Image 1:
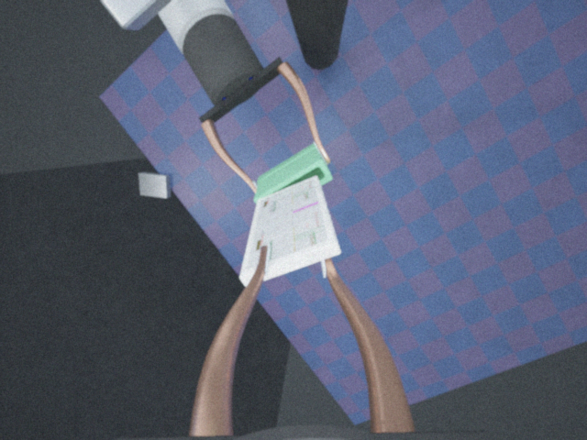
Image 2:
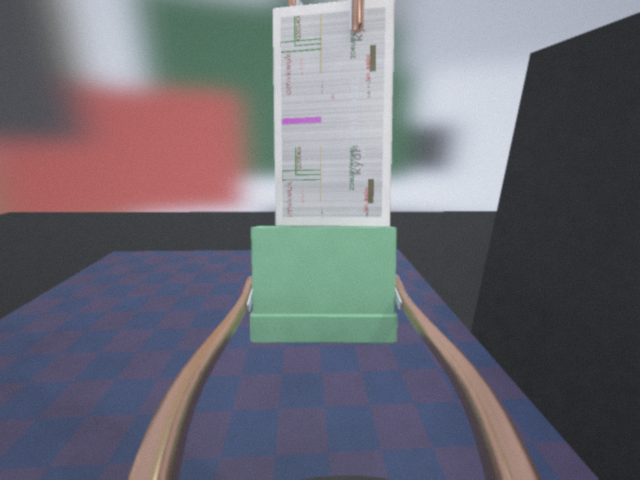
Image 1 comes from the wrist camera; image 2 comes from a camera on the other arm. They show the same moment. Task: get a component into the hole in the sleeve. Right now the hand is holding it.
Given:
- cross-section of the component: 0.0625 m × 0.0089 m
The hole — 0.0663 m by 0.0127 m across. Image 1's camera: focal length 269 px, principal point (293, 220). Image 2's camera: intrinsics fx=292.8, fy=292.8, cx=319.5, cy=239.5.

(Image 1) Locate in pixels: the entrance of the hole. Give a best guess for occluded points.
(292, 189)

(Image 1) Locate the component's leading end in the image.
(288, 191)

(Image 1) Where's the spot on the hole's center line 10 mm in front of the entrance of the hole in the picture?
(292, 193)

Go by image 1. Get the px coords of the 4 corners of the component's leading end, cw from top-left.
(257, 200), (316, 175), (319, 183), (261, 206)

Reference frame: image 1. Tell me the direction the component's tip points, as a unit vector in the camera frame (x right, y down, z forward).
[-0.02, -0.48, 0.88]

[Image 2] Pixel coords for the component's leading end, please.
(331, 226)

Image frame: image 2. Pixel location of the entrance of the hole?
(323, 226)

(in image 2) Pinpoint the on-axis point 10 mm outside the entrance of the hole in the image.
(323, 208)

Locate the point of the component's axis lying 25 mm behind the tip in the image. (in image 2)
(331, 180)

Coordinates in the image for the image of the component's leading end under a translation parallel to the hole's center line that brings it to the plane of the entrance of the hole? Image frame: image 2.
(331, 226)

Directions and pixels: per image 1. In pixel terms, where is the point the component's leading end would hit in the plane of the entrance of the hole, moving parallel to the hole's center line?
(288, 191)

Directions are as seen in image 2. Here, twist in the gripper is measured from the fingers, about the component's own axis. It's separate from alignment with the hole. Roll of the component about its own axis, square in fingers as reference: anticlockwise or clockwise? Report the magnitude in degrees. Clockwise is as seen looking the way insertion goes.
Anticlockwise, 23.8°

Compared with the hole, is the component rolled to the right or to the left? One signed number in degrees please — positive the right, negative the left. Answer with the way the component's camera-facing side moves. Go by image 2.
-8.1

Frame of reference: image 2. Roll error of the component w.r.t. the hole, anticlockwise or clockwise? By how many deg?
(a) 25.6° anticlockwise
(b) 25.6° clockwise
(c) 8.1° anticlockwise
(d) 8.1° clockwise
d

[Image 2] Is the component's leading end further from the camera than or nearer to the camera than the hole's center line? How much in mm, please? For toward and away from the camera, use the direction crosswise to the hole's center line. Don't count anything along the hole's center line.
0.0 mm

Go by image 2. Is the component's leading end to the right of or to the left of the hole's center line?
Right

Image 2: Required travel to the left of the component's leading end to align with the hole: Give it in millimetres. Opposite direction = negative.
4.5
